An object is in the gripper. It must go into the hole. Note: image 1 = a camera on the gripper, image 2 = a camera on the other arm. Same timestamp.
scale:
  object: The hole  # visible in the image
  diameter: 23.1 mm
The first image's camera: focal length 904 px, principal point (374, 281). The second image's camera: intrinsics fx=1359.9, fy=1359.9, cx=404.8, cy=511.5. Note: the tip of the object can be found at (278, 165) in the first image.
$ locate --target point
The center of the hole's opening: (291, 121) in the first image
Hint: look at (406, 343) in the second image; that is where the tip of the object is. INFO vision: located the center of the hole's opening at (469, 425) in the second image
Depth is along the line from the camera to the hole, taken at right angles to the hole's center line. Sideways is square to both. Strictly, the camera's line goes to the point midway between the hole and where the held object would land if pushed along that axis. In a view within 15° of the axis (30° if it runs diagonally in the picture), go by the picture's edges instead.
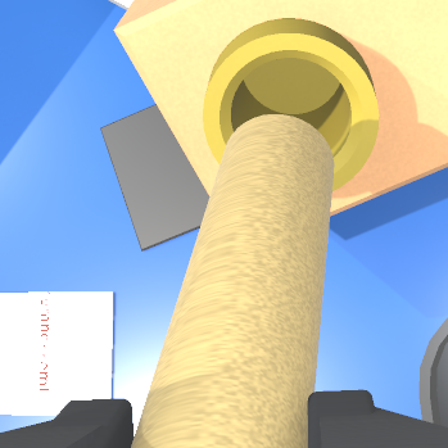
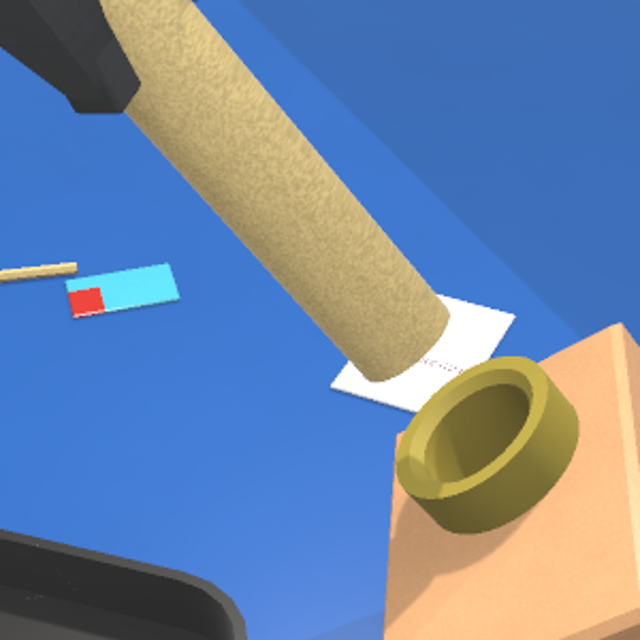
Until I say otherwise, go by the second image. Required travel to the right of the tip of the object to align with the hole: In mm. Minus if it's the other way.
-1.3

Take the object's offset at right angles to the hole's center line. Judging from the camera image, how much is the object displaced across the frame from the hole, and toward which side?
1.3 mm toward the right

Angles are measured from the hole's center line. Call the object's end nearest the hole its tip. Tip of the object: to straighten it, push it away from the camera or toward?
Away

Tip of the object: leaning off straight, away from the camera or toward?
Toward

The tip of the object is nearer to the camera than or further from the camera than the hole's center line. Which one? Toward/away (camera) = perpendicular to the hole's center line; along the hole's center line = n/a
further

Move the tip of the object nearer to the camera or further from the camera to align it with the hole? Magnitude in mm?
1.8 mm nearer
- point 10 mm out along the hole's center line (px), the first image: (291, 140)
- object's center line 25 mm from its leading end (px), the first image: (263, 243)
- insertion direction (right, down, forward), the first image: [-0.08, -0.50, 0.86]
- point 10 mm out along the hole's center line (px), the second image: (438, 390)
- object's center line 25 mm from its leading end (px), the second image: (315, 238)
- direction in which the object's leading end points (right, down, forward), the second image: [0.61, 0.64, 0.47]
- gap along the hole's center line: 20.5 mm
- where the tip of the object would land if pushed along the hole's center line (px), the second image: (471, 417)
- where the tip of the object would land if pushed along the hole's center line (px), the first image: (280, 123)
